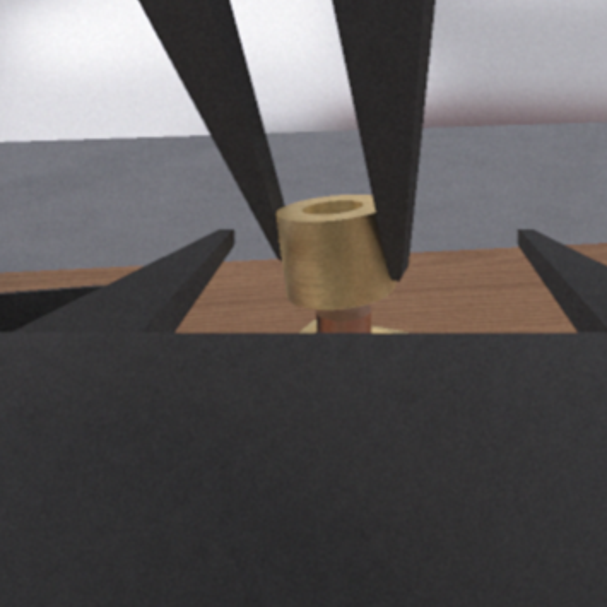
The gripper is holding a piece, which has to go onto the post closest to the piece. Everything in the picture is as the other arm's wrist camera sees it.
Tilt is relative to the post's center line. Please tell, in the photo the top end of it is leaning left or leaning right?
left
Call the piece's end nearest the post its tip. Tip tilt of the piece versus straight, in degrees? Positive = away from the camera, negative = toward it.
-3°
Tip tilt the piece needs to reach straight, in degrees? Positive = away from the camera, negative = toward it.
+3°
